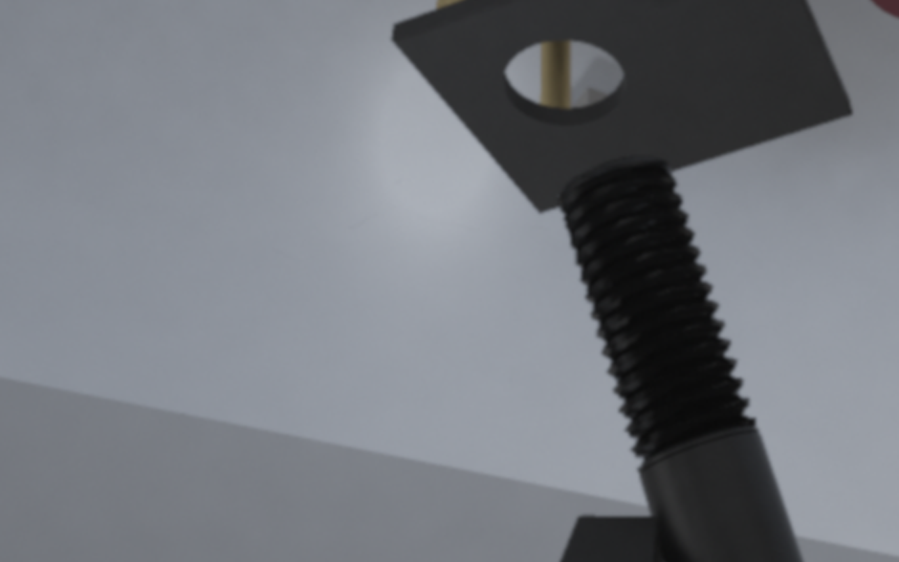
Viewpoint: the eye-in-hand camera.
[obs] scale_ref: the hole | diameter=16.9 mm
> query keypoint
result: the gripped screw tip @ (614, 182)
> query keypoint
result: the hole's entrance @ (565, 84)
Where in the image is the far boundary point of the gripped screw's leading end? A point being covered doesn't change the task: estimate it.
(610, 204)
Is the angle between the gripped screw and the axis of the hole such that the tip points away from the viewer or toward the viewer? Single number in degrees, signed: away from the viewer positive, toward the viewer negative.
-17
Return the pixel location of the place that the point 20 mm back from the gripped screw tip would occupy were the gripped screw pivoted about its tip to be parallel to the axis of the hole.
(619, 308)
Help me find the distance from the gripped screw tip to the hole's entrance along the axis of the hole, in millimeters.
18.6 mm
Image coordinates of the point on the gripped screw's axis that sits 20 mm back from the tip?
(658, 322)
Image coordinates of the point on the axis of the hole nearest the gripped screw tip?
(565, 185)
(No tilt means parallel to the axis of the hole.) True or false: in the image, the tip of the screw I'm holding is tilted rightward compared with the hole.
False
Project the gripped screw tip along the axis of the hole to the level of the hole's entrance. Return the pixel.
(611, 82)
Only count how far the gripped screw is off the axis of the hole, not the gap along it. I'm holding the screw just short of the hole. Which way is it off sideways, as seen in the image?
Right.
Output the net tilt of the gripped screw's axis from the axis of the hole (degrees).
22°
